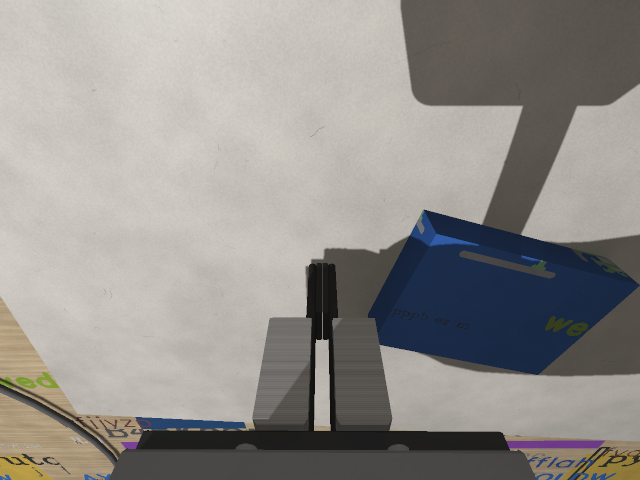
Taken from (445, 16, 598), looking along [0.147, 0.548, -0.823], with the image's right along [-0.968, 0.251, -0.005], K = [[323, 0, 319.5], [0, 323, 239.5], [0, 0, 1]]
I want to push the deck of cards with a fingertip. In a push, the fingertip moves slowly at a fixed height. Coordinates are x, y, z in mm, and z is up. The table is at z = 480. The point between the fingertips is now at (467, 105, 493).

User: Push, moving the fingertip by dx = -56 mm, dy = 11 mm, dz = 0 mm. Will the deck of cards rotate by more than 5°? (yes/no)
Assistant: yes

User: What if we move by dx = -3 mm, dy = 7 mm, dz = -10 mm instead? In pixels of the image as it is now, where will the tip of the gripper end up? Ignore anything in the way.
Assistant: (332, 273)
